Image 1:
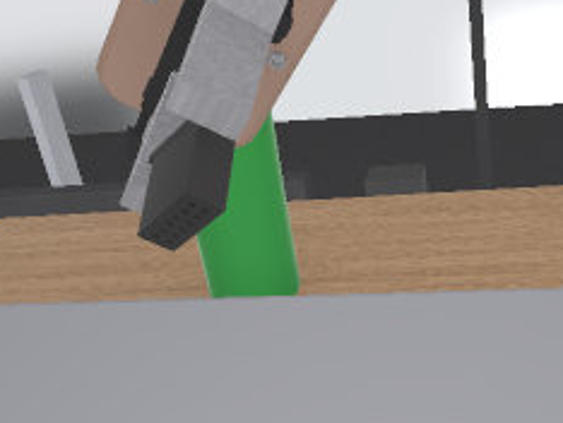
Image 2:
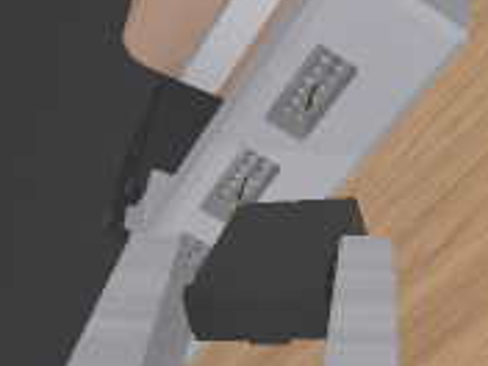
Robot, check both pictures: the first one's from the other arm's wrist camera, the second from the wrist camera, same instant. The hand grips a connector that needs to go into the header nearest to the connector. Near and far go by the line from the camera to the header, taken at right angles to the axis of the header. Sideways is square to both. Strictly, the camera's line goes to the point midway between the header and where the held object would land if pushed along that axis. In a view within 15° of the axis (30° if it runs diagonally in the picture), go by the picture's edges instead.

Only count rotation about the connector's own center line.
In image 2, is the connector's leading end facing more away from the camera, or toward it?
away
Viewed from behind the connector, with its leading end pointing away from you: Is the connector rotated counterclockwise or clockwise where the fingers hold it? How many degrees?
11.0 degrees counterclockwise
